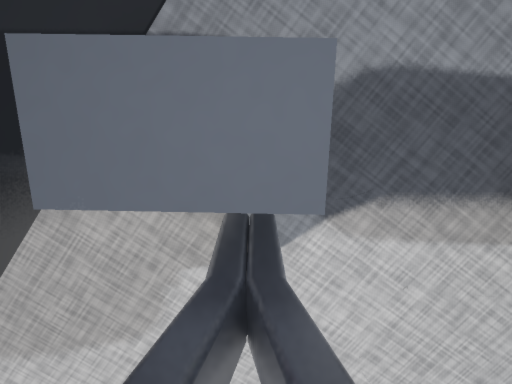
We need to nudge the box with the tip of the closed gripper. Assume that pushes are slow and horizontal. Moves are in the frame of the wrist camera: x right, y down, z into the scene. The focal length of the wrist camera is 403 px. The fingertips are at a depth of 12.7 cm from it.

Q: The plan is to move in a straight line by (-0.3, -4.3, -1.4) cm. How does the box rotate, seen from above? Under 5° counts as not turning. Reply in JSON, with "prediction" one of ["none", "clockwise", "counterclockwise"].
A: {"prediction": "counterclockwise"}

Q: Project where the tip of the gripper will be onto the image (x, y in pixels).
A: (238, 95)

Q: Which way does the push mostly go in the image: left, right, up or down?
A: up

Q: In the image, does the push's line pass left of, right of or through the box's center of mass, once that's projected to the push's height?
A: Right of it
